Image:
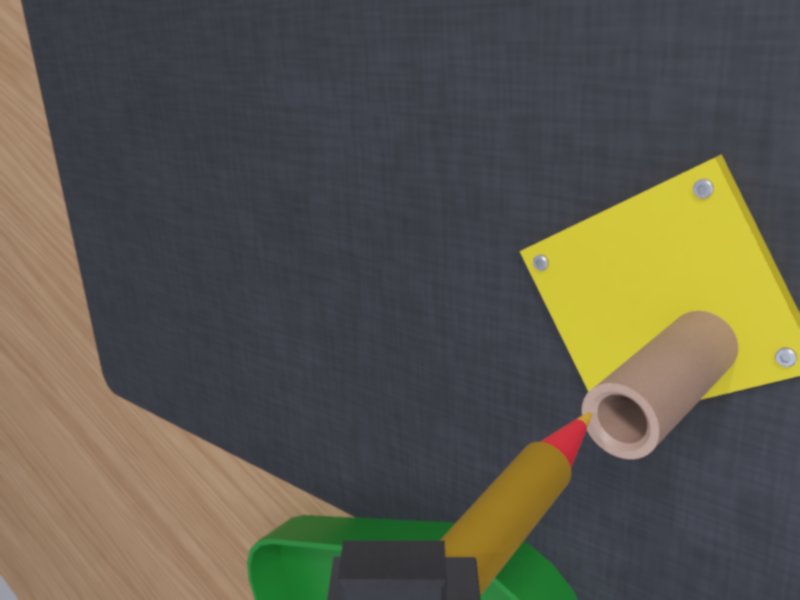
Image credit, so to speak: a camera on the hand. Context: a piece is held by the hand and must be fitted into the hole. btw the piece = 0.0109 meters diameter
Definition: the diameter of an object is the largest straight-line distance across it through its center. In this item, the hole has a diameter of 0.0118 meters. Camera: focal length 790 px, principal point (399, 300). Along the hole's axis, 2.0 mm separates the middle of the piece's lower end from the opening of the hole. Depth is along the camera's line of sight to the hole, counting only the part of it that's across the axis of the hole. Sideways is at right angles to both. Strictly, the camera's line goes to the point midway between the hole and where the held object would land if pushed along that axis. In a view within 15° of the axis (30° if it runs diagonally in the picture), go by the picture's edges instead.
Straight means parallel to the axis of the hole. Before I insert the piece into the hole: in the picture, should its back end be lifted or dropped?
Lifted
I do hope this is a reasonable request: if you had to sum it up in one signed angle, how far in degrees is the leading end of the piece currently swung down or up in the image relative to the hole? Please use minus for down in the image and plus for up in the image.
+5°
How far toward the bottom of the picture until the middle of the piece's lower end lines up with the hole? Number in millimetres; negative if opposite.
5.3
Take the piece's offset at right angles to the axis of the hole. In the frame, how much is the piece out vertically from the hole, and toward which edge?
5.3 mm, toward the top edge
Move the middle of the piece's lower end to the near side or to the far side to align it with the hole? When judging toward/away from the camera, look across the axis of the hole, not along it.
Near side
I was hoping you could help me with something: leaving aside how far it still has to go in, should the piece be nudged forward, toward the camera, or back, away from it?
forward
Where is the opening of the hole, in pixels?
(619, 421)
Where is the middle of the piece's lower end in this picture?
(590, 413)
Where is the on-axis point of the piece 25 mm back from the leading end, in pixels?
(540, 472)
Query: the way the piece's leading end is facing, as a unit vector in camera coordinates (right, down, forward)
[0.57, -0.36, 0.74]
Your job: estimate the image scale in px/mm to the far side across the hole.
3.6
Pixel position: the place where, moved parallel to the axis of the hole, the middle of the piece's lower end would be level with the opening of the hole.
(594, 410)
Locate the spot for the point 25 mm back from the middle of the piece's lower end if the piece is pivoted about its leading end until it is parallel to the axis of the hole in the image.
(529, 466)
